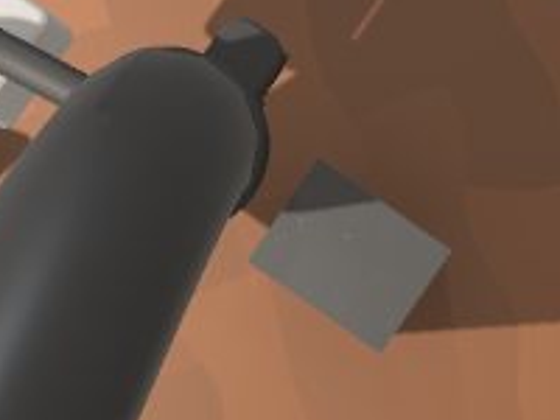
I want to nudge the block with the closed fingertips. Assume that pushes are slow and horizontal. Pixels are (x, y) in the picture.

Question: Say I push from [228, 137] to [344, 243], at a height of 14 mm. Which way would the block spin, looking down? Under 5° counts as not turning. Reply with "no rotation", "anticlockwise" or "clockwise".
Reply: no rotation
